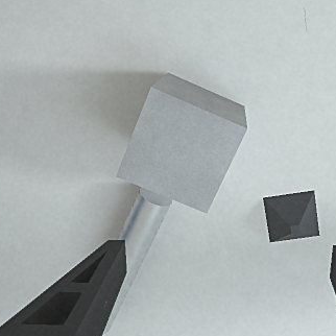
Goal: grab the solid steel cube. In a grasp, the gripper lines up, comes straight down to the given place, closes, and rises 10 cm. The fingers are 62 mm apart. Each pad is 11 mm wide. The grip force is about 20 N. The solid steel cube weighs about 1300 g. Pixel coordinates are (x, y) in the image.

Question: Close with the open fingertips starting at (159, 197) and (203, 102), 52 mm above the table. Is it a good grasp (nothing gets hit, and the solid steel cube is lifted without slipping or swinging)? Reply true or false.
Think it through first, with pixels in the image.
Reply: Way in: clear.
The fingers overlap it by 4 mm from their tips.
Width at the pads: 55 mm
Once gripped, the pads press on it head-on.
Weight: about 1300 g
Center of mass: (186, 138), 0 mm horizontally from the middle of where it's gripped
The pads can hold that.
Answer: true
